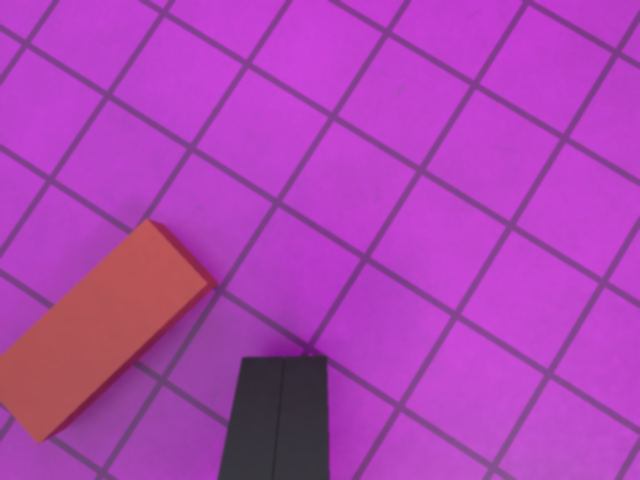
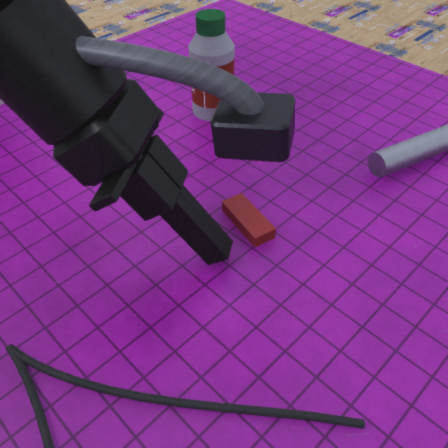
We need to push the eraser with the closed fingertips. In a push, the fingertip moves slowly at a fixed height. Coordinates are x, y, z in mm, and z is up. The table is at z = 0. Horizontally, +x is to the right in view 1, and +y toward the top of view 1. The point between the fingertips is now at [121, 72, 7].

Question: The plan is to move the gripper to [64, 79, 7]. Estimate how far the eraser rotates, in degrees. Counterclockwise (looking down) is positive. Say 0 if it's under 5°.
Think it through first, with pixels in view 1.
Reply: The push goes from [287, 384] to [37, 355].
In view 1, it goes mostly left.
The center of mass is at [105, 327].
The push's line passes below the center of mass.
Pushing left, below the center of mass, turns it clockwise.
Answer: -34

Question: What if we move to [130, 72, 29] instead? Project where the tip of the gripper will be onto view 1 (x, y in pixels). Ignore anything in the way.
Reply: [330, 413]
